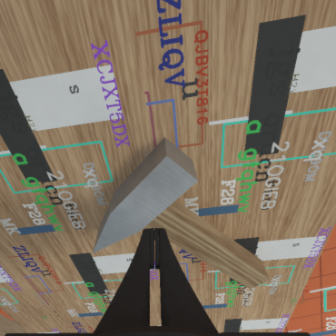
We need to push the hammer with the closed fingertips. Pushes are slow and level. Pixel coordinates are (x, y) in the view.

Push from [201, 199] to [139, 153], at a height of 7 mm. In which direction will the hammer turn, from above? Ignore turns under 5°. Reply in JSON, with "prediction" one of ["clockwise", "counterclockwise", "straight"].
{"prediction": "counterclockwise"}
